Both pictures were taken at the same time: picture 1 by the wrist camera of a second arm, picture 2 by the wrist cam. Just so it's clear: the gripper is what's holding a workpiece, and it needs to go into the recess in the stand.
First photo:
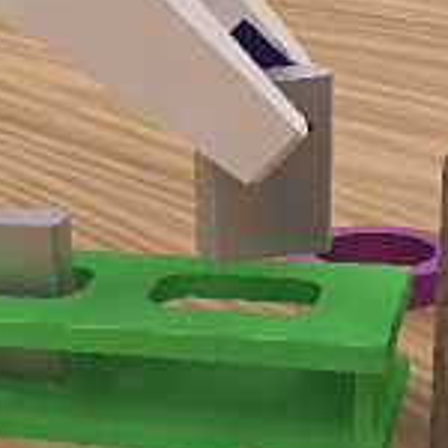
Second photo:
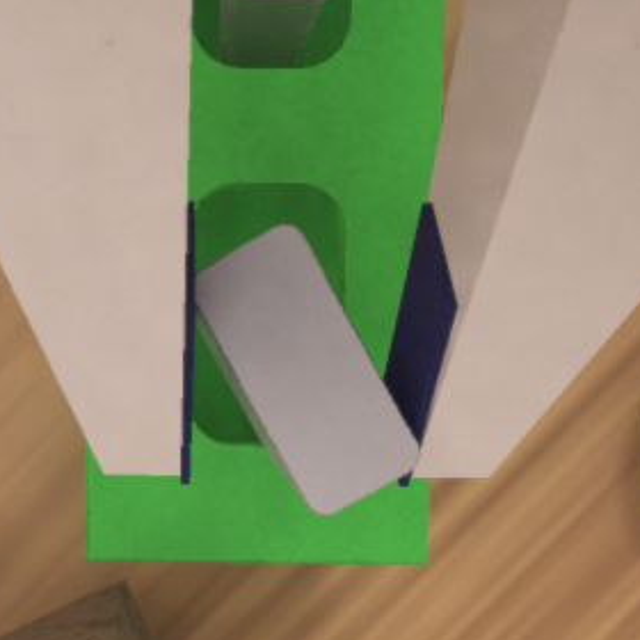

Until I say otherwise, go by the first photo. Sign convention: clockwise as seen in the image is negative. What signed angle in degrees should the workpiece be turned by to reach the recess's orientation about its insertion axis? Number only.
-30

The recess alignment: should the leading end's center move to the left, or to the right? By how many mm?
left, 4.8 mm

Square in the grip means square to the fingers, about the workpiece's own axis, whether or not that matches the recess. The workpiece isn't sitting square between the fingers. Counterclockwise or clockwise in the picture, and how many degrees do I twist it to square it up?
Clockwise, 30°

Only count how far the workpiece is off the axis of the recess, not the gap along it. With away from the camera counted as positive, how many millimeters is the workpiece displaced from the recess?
-1.2 mm

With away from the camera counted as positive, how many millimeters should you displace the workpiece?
1.2 mm
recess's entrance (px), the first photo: [234, 292]
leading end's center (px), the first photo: [262, 249]
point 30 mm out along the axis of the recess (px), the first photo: [232, 122]
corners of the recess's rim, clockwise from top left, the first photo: [166, 271], [327, 280], [310, 315], [139, 304]
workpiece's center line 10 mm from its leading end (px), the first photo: [262, 193]
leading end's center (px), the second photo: [270, 362]
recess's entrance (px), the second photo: [265, 315]
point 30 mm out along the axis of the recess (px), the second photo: [296, 309]
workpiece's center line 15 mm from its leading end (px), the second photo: [285, 366]
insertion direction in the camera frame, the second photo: [0.01, -0.09, 1.00]
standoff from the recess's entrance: 8.1 mm
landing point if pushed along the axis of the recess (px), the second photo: [263, 360]
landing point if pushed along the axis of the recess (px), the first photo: [262, 294]
